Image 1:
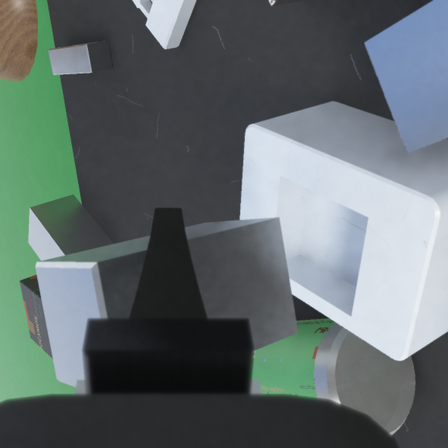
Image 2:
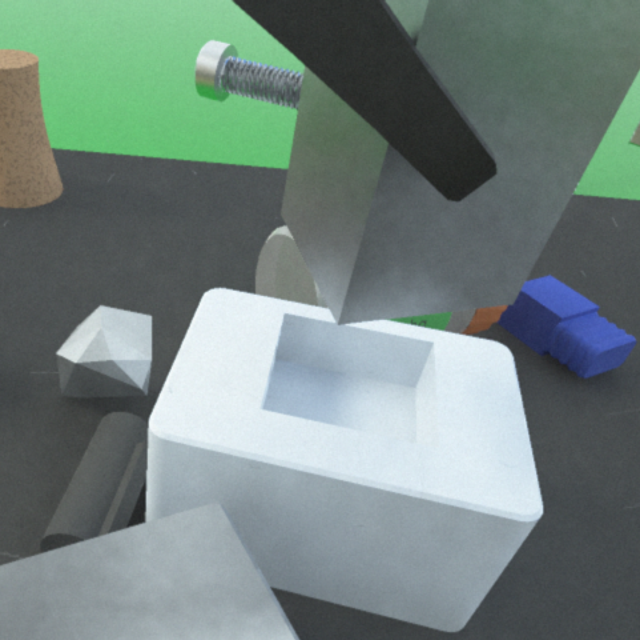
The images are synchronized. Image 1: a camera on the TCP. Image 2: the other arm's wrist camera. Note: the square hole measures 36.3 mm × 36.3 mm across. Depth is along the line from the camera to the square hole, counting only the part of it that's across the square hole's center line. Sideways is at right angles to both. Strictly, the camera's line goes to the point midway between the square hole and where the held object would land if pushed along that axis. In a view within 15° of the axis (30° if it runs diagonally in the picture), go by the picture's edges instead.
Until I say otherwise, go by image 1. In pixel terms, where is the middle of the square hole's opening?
[315, 244]
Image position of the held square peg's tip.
[251, 273]
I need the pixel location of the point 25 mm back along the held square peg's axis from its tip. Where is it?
[187, 293]
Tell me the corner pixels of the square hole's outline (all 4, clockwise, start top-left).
[280, 175], [368, 217], [351, 316], [271, 267]
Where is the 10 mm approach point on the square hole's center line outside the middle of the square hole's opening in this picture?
[293, 254]
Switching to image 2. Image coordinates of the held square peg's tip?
[387, 261]
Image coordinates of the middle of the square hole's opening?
[353, 373]
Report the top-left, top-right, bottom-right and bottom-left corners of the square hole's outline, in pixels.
[284, 312], [434, 342], [439, 448], [259, 409]
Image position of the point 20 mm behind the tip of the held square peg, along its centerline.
[419, 165]
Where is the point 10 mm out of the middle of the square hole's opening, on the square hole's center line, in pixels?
[364, 337]
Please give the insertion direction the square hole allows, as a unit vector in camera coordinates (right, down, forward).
[-0.07, 0.74, 0.67]
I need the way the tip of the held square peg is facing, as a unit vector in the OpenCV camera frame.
[-0.04, 0.65, 0.76]
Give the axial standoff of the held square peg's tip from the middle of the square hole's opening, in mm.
28.1
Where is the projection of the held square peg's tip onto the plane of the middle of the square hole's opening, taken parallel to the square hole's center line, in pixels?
[353, 373]
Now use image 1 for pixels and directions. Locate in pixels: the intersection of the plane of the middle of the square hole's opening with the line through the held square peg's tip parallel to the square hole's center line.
[315, 245]
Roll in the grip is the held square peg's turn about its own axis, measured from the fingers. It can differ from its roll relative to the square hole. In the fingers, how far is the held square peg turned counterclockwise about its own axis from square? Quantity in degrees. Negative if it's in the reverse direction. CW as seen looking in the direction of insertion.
26
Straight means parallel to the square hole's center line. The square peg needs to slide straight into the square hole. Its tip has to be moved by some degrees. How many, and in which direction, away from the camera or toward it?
5 degrees, toward the camera.
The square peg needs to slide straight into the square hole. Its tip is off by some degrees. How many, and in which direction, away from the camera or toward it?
5 degrees, away from the camera.
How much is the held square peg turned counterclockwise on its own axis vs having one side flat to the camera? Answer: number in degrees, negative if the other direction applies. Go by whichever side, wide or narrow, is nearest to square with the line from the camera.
-12
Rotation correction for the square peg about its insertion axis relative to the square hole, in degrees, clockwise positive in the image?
+26
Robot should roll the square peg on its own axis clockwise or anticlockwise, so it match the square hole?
clockwise
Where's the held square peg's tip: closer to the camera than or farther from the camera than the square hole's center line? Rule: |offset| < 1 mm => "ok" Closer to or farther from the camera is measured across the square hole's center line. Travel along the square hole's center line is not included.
ok
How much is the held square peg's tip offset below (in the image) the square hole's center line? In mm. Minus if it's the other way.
0.0
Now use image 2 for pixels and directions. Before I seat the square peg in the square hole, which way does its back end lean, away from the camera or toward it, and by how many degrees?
Toward the camera, by 7 degrees.
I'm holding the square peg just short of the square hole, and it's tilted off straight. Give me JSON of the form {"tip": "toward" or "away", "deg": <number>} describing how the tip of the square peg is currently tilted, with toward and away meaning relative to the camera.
{"tip": "away", "deg": 7}
